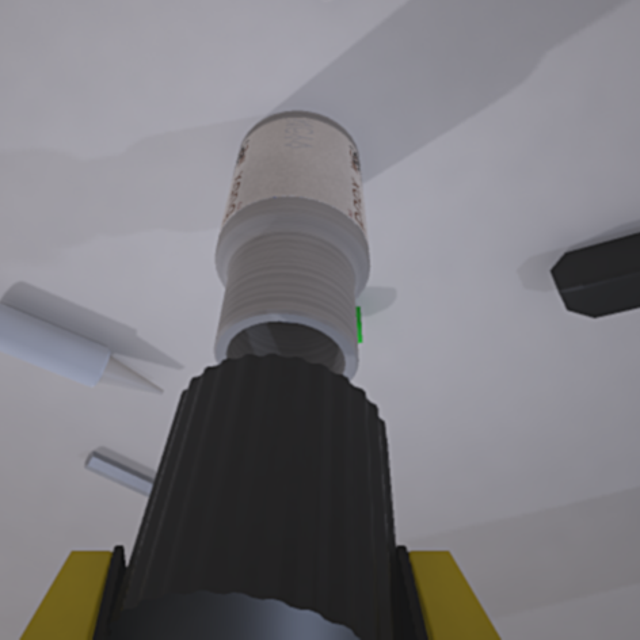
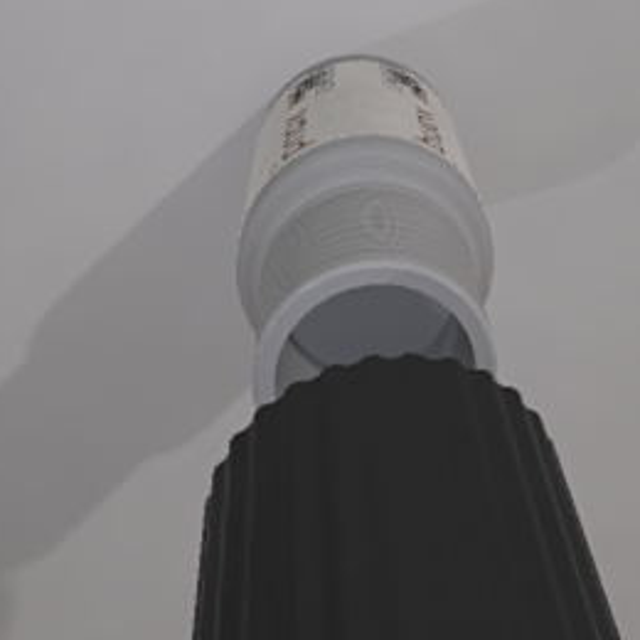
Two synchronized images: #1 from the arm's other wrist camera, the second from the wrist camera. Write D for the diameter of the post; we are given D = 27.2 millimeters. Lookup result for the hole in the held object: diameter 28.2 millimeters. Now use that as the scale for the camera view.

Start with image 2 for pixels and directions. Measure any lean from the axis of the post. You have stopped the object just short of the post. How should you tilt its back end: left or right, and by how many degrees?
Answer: Left, 1.8°
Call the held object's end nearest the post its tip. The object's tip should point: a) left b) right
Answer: b
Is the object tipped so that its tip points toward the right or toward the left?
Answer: Its tip points toward the left.
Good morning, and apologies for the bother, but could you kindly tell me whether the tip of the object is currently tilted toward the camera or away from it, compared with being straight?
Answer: Toward
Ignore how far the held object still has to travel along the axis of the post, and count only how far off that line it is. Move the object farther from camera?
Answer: No
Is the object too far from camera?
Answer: Yes
